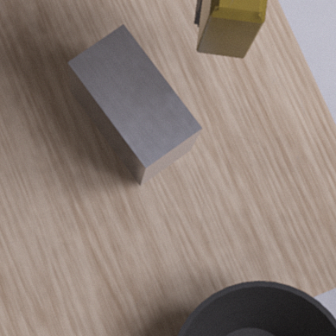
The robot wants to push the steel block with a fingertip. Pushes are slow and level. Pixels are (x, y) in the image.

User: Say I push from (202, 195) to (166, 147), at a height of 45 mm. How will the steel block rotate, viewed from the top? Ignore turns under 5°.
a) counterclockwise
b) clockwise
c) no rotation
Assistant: c
